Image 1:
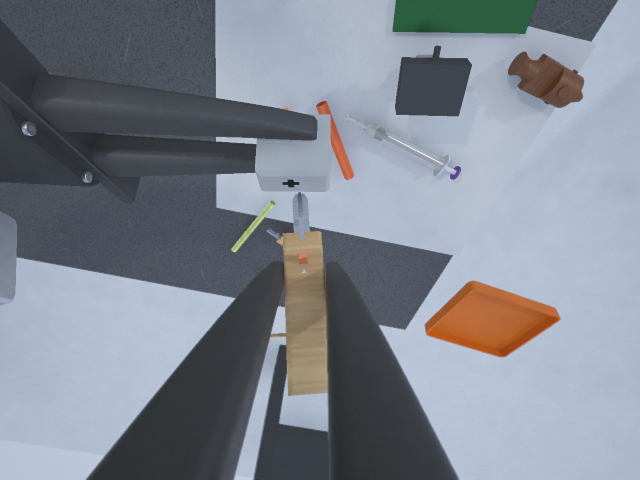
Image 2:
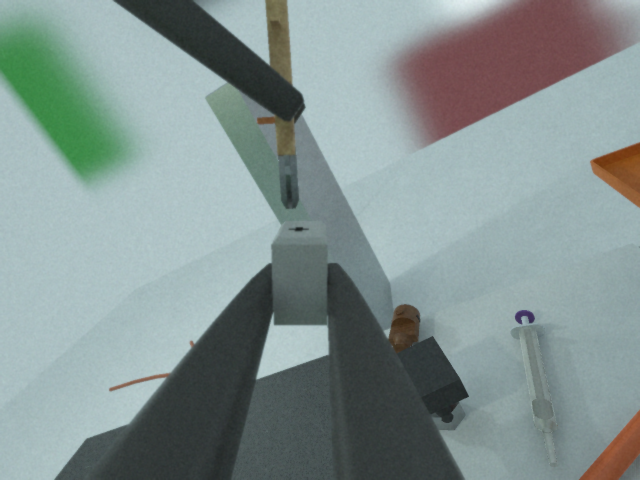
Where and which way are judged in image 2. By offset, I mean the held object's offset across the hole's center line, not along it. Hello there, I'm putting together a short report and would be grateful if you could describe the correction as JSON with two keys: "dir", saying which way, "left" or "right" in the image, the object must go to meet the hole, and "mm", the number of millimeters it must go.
{"dir": "right", "mm": 2.4}
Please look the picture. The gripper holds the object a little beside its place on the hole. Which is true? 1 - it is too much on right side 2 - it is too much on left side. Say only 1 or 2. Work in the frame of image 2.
2
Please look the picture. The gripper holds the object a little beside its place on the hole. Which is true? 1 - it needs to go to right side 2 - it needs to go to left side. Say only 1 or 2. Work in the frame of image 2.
1
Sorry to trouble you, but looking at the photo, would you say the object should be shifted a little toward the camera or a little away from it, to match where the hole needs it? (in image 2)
toward
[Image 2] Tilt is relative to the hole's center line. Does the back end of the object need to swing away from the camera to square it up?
No
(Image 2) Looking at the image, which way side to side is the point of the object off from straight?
Right
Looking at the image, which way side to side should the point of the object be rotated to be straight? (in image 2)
Left
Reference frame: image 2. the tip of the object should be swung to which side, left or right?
left
